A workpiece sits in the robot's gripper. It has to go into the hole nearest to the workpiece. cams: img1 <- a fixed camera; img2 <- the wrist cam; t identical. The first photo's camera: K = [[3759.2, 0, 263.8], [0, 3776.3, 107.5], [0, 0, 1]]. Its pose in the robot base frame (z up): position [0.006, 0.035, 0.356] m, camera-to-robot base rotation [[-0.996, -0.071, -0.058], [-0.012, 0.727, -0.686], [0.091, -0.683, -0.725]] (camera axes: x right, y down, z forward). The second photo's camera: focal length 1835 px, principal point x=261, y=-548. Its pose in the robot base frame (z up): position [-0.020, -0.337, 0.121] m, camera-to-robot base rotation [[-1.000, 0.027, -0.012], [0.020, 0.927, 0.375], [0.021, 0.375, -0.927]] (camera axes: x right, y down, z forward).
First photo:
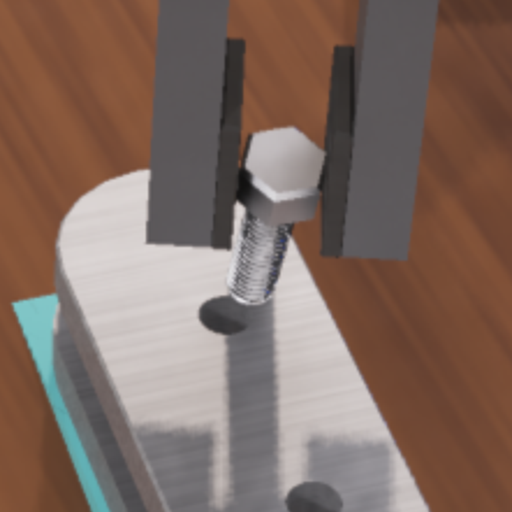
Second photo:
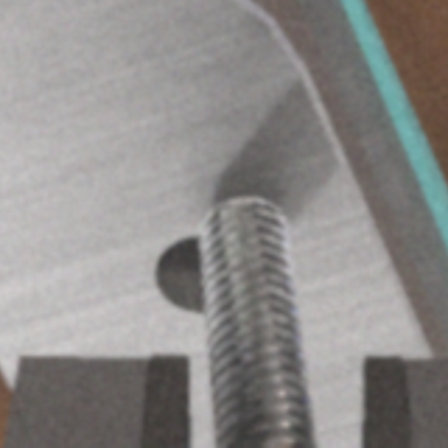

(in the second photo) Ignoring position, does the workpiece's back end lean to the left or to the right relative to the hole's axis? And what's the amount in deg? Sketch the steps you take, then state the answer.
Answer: Tip at x=242, y=226
10 mm back along its center line: x=257, y=365
If it were straight, that would be at x=239, y=344
The difference has a component of 19.0 px to the right
At about 16.76 px/mm, that's 19.0 / 16.76 = 1.1 mm
Its back end leans asin(1.1 / 10) = 6° that way, so its tip points to the left
Answer: Right, 6°
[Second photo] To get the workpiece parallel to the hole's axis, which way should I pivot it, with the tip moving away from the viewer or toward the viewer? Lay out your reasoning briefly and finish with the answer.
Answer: Tip at x=242, y=226
10 mm back along its center line: x=257, y=365
If it were straight, that would be at x=239, y=344
The difference has a component of 22.9 px away from the viewer
At about 13.53 px/mm, that's 22.9 / 13.53 = 1.7 mm
Its back end leans asin(1.7 / 10) = 10° that way, so its tip points toward the viewer
Answer: Away
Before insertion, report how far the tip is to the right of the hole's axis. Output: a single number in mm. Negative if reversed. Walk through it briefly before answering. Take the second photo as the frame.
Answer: Tip at x=242, y=226, hole at x=201, y=274
Gap along the axis ≈ 0.7 mm
Pushed straight in, it lands at x=243, y=219
Its miss has a component of 39.0 px to the right
Scale that way ≈ 15.29 px/mm
Offset = 39.0 / 15.29 = 2.6 mm
Answer: +2.6
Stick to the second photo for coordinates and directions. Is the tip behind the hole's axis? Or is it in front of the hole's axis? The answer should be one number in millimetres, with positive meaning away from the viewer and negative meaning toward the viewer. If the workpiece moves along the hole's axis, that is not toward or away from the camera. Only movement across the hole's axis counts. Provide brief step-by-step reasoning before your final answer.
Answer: The second photo: tip at x=242, y=226, hole at x=201, y=274
The first photo: tip at x=250, y=284, hole at x=225, y=315
Let g be the gap along the axis, d the offset away from the second photo's camera, and s the offset to the right in the second photo
s ≈ 2.6 mm
In the second photo it looks -3.0 mm out along the axis: 0.66 g + 0.75 d - 0.01 s = -3.0
In the first photo it looks 3.7 mm out along the axis: 0.71 g - 0.71 d - 0.01 s = 3.7
Solving: g = 0.7 mm, d = -4.6 mm
Answer: -4.6
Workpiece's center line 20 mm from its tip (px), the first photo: x=279, y=181
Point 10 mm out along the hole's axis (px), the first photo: x=229, y=252
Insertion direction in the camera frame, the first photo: [-0.06, 0.74, 0.67]
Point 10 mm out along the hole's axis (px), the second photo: x=194, y=394
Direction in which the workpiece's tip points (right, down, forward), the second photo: [-0.10, -0.46, 0.88]
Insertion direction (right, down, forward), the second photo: [0.01, -0.30, 0.95]
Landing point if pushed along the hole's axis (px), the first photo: x=250, y=289
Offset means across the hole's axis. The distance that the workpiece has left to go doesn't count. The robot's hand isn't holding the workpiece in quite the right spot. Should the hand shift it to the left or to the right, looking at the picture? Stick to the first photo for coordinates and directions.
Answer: It should shift it to the left.
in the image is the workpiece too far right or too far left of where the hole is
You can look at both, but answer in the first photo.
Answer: too far right
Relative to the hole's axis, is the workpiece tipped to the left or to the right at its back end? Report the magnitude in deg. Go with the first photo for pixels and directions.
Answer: Right, 6°
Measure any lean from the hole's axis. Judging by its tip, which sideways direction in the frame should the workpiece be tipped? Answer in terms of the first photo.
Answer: Right
